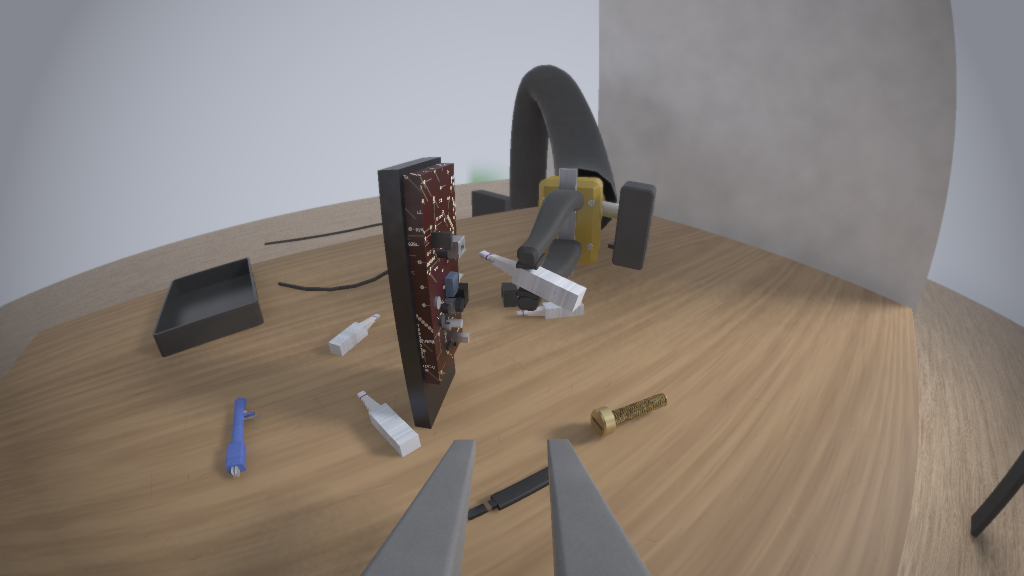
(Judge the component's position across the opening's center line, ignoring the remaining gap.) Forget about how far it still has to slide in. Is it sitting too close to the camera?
No
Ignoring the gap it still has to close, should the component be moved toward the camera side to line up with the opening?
Yes
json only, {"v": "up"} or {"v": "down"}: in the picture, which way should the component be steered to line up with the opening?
{"v": "up"}
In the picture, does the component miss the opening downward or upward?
It misses downward in the picture.
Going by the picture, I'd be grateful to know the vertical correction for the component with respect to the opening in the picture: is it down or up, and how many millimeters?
Up, 3 mm
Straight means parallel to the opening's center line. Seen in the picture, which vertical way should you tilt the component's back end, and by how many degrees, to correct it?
Up, 20°
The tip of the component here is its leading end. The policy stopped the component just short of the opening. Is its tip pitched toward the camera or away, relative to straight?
Its tip is pitched away from the camera.
